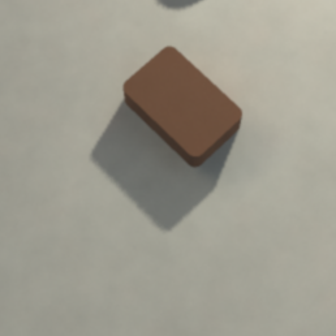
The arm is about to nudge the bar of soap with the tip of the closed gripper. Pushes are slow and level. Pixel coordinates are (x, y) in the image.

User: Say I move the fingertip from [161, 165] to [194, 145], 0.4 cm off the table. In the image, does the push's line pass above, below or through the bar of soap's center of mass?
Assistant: Below it

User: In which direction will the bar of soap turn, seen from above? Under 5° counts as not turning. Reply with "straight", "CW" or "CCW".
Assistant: CCW
